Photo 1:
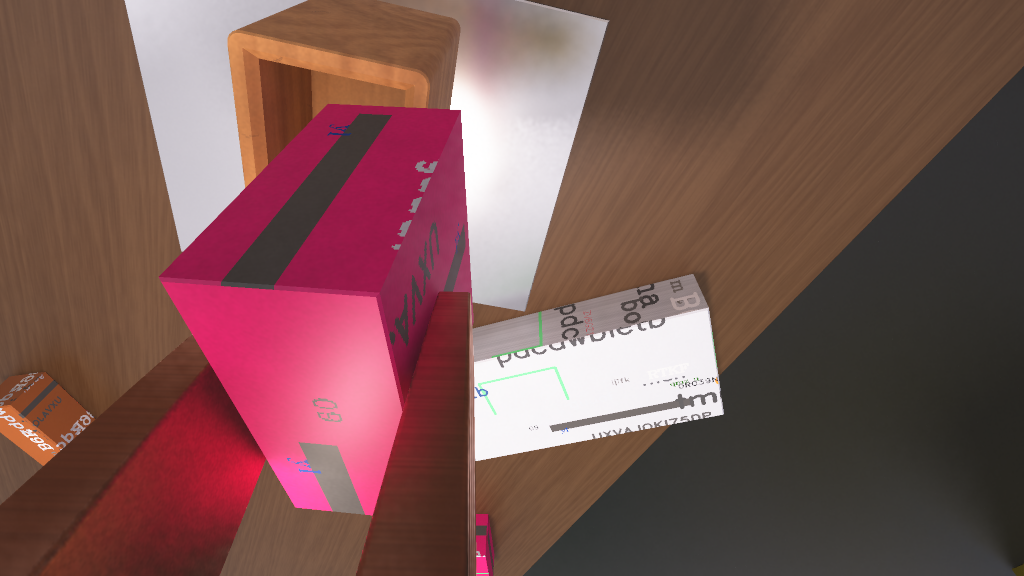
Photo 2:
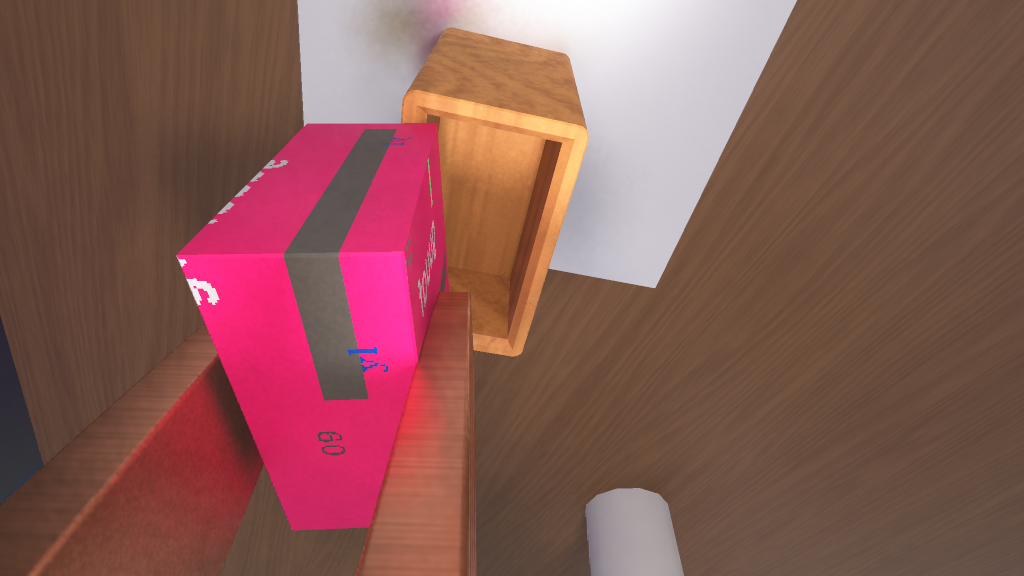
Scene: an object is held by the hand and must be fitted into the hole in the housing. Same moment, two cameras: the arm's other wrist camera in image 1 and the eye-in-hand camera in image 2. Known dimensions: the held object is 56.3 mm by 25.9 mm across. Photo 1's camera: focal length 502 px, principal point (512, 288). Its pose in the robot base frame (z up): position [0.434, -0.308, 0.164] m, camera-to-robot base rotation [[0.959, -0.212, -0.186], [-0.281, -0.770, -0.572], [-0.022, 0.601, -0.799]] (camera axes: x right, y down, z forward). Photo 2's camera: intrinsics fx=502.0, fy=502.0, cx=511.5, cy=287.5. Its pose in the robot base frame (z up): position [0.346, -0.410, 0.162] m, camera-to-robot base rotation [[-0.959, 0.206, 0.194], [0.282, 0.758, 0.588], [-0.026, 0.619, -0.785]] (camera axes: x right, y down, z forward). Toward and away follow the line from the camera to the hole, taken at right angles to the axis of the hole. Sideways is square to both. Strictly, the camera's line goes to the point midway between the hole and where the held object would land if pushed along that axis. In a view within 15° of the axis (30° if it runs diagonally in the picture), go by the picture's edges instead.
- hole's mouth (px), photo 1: (331, 209)
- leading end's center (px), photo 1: (412, 228)
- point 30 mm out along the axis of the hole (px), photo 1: (280, 287)
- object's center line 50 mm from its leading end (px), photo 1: (332, 412)
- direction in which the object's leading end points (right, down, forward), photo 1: [0.10, -0.65, 0.75]
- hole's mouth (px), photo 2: (472, 249)
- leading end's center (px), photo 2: (390, 244)
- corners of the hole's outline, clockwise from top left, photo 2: (425, 117), (562, 146), (507, 344), (404, 327)
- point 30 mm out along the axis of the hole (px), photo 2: (459, 335)
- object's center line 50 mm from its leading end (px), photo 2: (340, 406)
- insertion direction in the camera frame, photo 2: [0.03, -0.62, 0.79]
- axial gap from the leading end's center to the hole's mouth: 3.1 mm
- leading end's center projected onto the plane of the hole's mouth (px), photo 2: (393, 237)
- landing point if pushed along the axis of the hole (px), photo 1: (414, 221)
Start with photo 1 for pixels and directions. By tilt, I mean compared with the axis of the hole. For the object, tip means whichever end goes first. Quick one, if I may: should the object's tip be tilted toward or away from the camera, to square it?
Away
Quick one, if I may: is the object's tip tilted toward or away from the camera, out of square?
Toward
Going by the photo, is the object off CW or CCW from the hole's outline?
It's off 11° CCW.
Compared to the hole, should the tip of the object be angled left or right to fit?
Left.
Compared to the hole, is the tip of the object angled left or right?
Right.
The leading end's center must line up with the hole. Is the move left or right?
left
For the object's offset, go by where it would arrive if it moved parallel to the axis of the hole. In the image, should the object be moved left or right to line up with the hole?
Left
